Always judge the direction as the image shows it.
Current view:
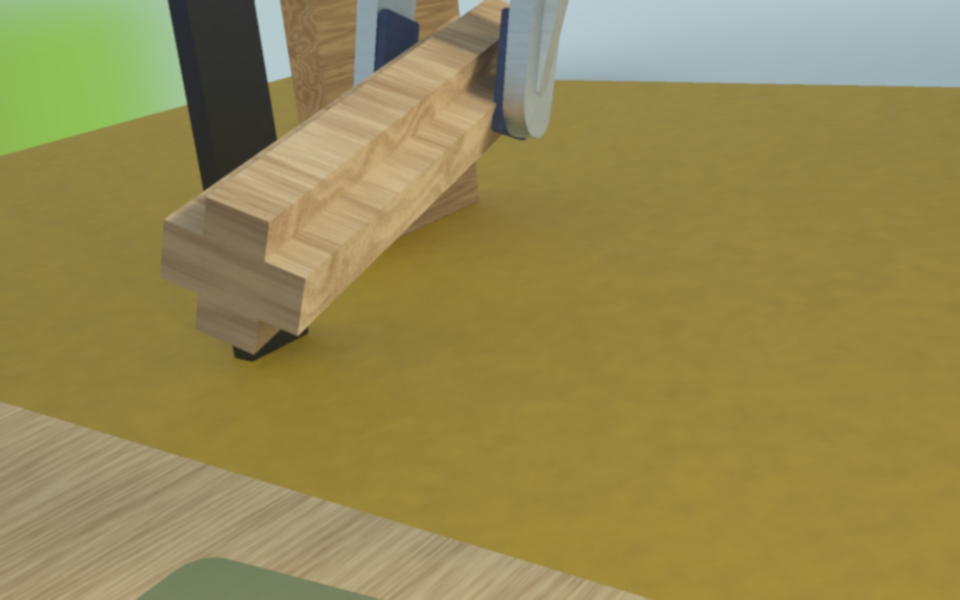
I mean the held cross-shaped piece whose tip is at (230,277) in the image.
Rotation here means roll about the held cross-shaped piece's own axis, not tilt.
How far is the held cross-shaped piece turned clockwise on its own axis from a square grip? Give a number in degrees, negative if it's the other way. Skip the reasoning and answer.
19

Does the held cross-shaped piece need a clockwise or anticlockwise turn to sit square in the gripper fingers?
anticlockwise
